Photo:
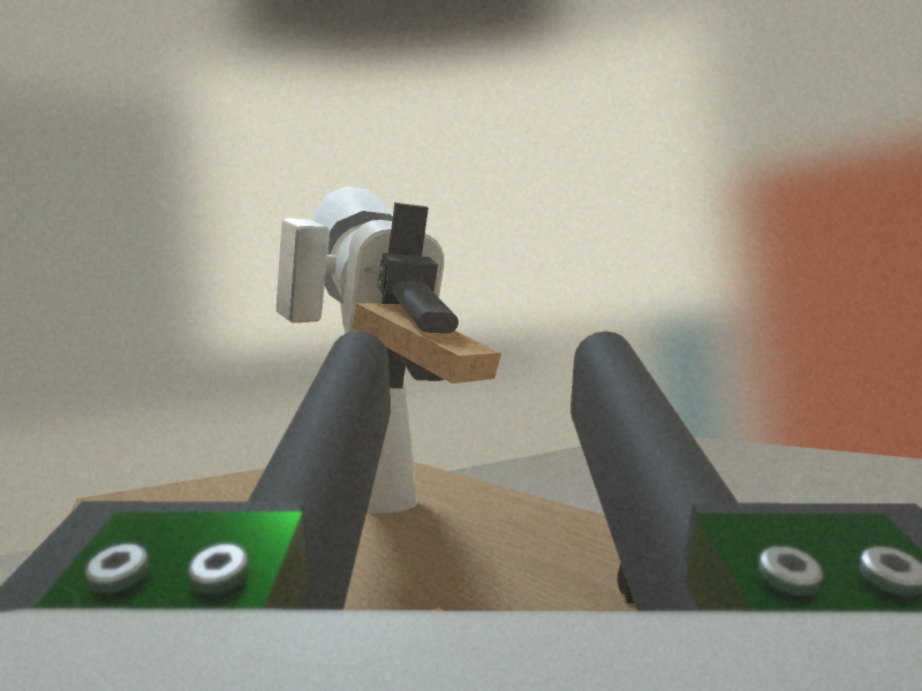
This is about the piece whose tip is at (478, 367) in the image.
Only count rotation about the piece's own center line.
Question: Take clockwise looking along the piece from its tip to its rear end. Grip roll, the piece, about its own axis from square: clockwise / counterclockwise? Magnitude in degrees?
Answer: Clockwise, 5°
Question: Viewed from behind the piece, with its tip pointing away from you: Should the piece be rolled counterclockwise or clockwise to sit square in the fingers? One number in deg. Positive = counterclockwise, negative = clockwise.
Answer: -5
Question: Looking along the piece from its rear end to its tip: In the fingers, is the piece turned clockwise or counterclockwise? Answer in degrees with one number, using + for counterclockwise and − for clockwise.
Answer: 5
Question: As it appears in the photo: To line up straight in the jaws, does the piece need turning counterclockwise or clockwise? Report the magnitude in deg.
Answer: Counterclockwise, 5°
